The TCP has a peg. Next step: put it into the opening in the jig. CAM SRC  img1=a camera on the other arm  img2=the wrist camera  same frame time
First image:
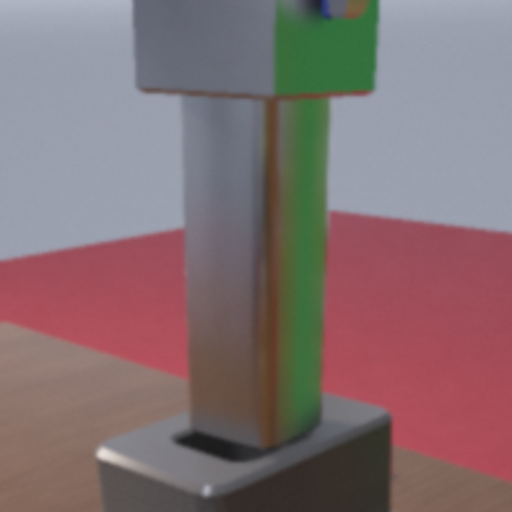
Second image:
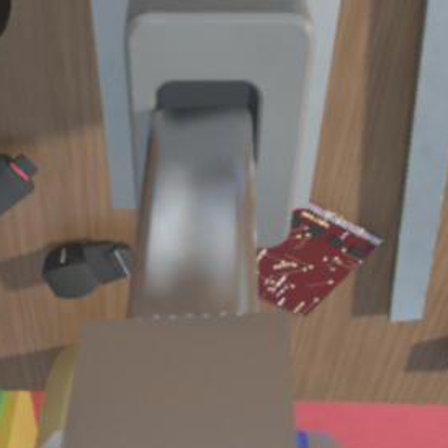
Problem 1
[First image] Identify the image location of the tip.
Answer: (255, 428)
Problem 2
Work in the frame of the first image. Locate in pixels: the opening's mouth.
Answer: (241, 435)
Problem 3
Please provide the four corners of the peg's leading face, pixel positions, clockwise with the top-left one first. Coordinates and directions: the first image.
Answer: (188, 430), (248, 405), (322, 425), (264, 452)
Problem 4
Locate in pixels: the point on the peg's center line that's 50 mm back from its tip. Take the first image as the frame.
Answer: (256, 220)
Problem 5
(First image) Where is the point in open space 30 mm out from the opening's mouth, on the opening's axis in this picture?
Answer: (235, 315)
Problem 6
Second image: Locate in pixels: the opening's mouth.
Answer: (206, 132)
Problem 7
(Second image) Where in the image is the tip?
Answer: (203, 149)
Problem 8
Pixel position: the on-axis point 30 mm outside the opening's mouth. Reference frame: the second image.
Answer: (207, 202)
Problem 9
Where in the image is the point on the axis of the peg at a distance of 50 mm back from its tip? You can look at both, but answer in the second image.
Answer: (198, 282)
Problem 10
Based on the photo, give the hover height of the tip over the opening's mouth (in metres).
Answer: 0.0008 m
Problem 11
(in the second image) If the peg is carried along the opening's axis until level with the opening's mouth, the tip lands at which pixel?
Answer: (203, 147)
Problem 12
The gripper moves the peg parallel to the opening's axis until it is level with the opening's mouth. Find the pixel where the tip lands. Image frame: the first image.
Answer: (255, 431)
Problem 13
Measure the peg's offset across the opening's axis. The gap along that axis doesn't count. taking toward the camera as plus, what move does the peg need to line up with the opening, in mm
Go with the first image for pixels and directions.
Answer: +2.7 mm
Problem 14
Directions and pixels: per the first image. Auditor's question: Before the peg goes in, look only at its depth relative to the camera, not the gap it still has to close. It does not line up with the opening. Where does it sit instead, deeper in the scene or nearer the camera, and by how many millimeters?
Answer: Deeper in the scene, 2.7 mm
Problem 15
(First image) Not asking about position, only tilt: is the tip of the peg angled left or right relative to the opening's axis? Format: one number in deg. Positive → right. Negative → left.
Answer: -2.6
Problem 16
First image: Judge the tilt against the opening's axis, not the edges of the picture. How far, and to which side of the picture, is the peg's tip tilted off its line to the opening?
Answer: 2.6° to the left
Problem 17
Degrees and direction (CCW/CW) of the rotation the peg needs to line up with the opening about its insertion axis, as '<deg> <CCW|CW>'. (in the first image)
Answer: 6.1 CW
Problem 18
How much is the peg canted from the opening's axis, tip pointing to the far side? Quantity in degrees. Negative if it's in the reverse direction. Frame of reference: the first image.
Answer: 0.1
